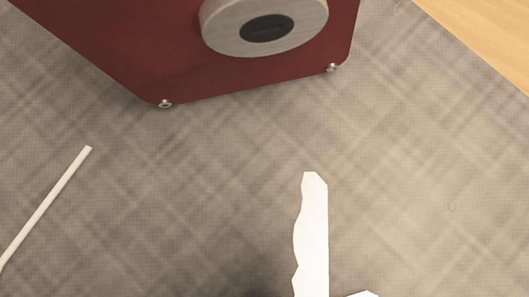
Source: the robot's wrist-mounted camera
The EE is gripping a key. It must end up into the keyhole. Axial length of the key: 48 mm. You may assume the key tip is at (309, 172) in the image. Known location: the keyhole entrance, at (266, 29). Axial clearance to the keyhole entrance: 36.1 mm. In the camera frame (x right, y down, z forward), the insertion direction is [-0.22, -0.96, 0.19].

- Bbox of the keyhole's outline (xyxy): [250, 23, 283, 34]
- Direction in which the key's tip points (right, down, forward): [0.00, -0.96, 0.27]
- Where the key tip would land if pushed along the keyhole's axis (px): (275, 22)
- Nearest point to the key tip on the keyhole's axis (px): (299, 176)
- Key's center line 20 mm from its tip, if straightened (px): (331, 266)

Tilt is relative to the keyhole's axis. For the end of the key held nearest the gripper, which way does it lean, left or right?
left

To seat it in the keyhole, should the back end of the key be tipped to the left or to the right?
right

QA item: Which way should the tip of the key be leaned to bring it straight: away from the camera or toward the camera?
The tip should be leaned 5° toward the camera.

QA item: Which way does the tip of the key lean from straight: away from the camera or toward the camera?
The tip leans 5° away from the camera.

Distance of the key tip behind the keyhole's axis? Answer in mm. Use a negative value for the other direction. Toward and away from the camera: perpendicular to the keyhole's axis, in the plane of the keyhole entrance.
-2

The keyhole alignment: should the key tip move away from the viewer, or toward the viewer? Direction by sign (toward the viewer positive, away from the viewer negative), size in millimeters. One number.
-2
